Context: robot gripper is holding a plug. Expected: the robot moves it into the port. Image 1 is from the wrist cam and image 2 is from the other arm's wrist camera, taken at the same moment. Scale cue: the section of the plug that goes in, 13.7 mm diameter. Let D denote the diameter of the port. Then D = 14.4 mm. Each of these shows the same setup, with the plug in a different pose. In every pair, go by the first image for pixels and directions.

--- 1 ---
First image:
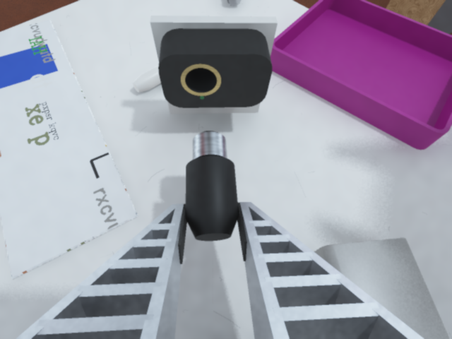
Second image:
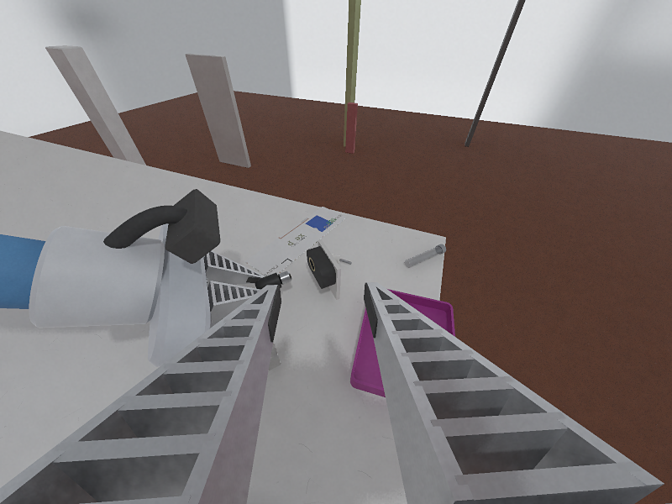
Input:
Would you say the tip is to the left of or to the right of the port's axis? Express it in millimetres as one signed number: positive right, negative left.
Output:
3

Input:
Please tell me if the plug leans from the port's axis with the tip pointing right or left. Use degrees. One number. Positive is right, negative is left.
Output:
-1
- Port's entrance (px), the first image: (201, 80)
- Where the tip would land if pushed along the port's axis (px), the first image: (207, 86)
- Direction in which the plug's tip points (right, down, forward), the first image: [-0.06, -0.89, 0.44]
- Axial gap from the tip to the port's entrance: 29 mm

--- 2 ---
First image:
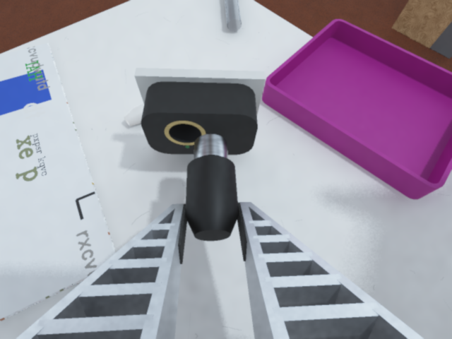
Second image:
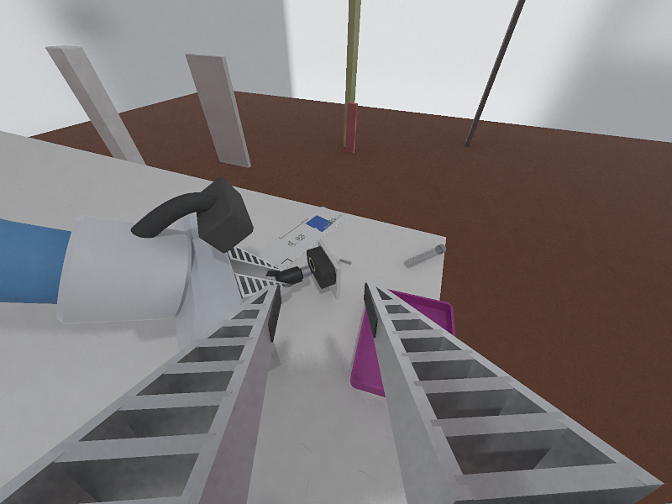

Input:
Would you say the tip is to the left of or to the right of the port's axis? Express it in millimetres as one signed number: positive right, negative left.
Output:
11

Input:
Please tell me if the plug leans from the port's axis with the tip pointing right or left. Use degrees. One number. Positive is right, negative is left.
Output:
-2
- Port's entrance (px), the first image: (185, 133)
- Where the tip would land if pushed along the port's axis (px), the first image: (210, 128)
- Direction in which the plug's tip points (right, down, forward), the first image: [-0.05, -0.85, 0.53]
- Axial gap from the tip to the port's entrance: 6 mm

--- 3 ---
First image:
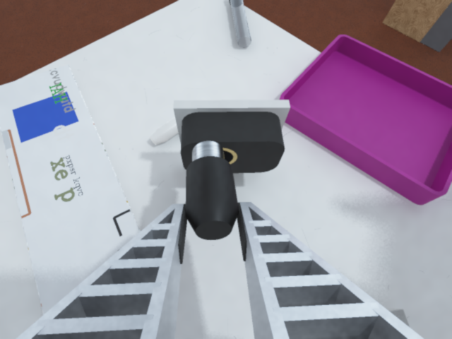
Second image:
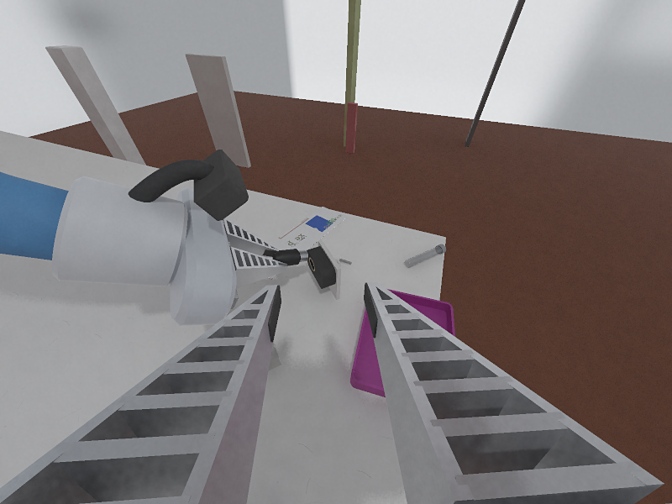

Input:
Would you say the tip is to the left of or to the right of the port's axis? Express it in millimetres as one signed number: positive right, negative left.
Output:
-5

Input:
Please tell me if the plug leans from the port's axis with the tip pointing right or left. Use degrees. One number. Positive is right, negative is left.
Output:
-3
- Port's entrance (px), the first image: (218, 157)
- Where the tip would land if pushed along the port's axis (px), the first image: (207, 143)
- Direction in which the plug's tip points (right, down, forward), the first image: [-0.10, -0.72, 0.69]
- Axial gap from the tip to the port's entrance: 3 mm

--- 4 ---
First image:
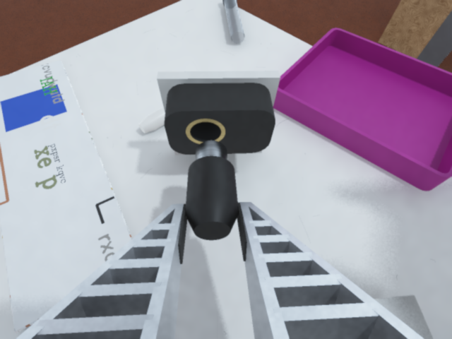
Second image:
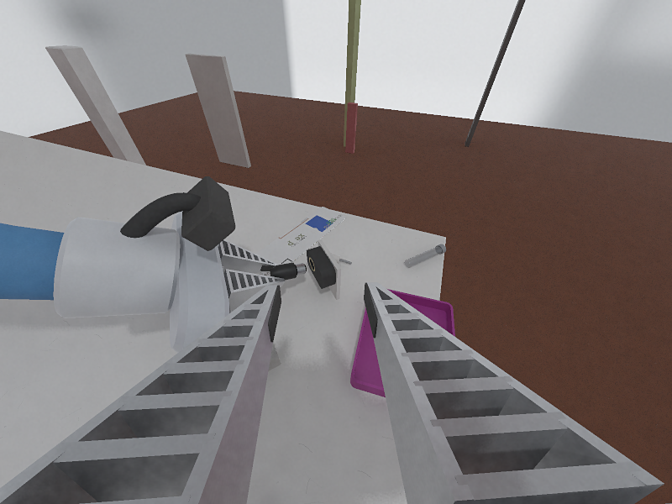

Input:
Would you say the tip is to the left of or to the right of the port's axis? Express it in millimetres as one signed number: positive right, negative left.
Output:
2

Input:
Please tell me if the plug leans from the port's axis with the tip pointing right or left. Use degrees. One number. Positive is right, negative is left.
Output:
1
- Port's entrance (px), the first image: (205, 132)
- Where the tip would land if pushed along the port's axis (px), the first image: (210, 132)
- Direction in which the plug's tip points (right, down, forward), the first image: [-0.05, -0.73, 0.68]
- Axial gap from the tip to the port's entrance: 10 mm

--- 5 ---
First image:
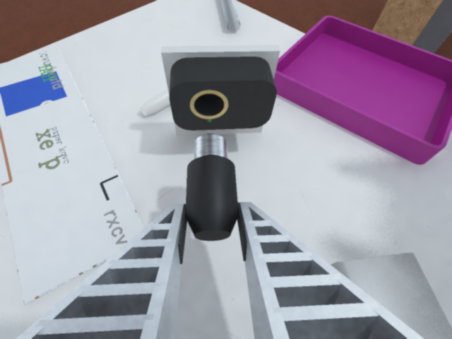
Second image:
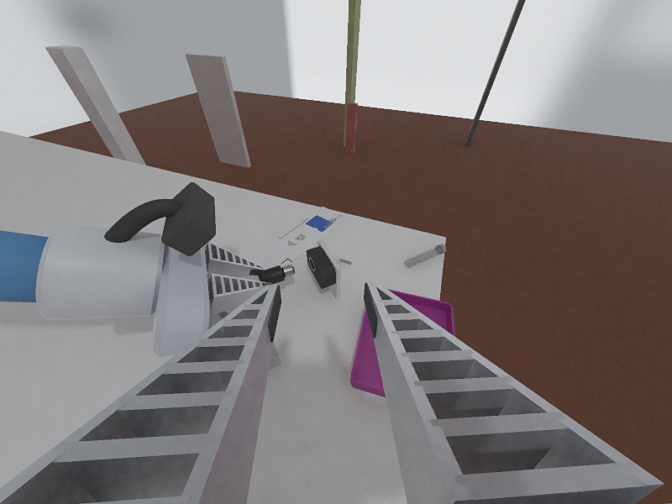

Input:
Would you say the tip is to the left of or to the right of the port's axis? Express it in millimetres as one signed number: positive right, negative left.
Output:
0

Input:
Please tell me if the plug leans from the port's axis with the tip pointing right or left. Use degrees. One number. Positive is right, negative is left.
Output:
2
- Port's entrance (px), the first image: (209, 105)
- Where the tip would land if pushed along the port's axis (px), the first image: (208, 102)
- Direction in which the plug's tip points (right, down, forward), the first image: [-0.05, -0.85, 0.53]
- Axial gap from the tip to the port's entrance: 23 mm
